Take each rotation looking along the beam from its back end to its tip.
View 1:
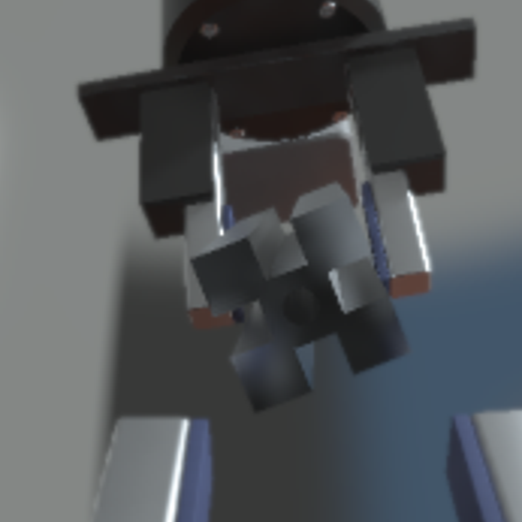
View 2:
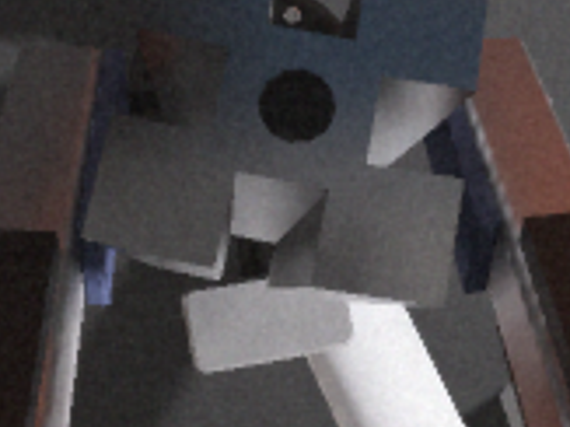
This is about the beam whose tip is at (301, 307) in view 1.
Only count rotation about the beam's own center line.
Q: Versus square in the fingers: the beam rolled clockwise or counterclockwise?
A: clockwise
